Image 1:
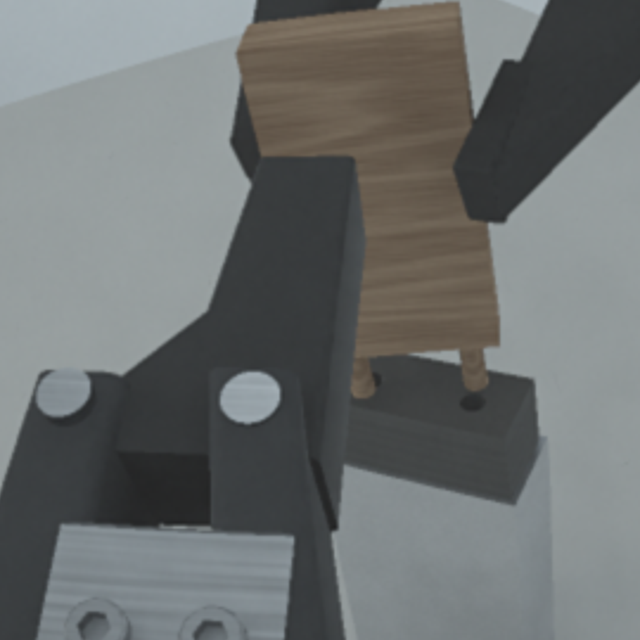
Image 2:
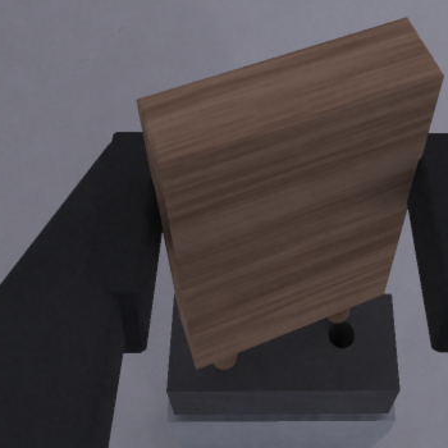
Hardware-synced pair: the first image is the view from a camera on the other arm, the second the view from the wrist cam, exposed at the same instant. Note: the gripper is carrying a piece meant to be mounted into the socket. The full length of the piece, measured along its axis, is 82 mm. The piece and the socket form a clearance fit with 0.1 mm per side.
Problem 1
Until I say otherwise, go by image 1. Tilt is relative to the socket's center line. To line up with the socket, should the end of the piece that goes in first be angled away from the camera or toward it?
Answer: toward

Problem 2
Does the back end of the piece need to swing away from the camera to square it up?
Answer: Yes

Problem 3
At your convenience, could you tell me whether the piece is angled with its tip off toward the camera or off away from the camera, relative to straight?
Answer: Away

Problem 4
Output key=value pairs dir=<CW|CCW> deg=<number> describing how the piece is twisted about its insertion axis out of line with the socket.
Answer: dir=CCW deg=21

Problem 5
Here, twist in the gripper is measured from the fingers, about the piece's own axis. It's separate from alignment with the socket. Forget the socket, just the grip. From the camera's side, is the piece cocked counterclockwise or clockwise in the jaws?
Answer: counterclockwise

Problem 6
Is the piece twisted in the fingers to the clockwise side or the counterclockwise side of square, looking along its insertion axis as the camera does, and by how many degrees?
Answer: the counterclockwise side, 21 degrees

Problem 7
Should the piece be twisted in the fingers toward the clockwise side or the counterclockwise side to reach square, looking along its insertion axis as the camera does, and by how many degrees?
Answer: the clockwise side, 21 degrees
